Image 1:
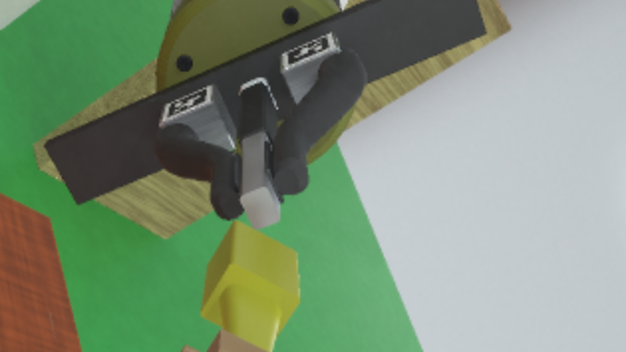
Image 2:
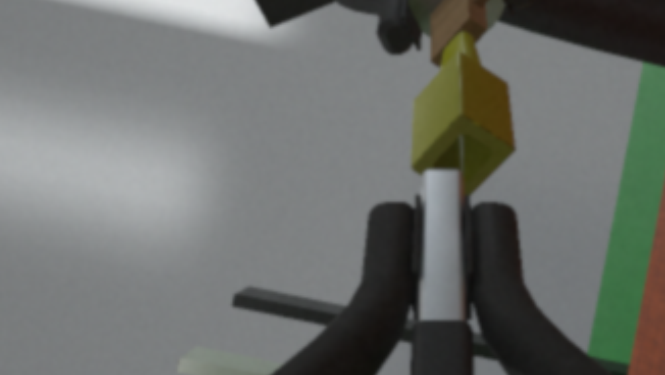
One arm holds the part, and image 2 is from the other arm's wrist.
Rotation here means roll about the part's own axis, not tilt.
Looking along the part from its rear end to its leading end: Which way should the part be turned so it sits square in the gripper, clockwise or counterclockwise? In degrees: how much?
30 degrees counterclockwise
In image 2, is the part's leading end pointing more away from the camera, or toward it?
toward
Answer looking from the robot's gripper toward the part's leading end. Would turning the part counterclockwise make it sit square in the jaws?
yes
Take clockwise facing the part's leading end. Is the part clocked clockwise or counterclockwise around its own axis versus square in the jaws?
counterclockwise
